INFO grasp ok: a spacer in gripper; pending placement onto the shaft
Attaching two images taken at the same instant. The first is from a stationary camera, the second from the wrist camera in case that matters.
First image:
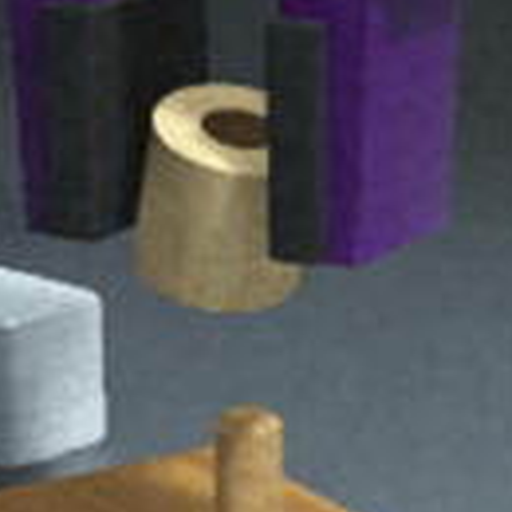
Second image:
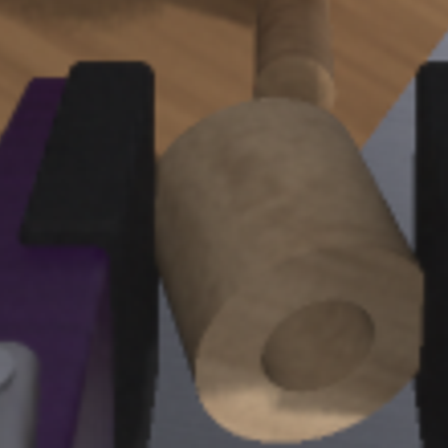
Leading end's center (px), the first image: (215, 266)
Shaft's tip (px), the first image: (246, 412)
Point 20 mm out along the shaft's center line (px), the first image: (241, 229)
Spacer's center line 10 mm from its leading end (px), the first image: (229, 186)
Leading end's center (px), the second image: (251, 189)
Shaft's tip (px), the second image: (294, 101)
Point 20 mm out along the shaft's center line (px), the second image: (296, 225)
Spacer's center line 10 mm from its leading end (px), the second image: (289, 277)
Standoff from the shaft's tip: 15.6 mm
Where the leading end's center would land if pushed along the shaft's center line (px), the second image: (254, 96)
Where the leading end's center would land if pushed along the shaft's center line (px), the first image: (219, 406)
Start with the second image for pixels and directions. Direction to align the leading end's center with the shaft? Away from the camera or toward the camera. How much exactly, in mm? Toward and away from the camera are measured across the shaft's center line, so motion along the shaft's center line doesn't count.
0.5 mm away
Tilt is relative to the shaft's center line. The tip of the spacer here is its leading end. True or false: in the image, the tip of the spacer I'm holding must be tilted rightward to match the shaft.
True
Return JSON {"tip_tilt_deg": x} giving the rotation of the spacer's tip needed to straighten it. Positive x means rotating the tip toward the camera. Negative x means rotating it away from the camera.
{"tip_tilt_deg": -10.5}
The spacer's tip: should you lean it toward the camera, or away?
away
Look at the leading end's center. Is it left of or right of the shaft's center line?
Left
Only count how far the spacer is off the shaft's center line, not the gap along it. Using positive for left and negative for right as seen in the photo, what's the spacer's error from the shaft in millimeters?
+3.5 mm
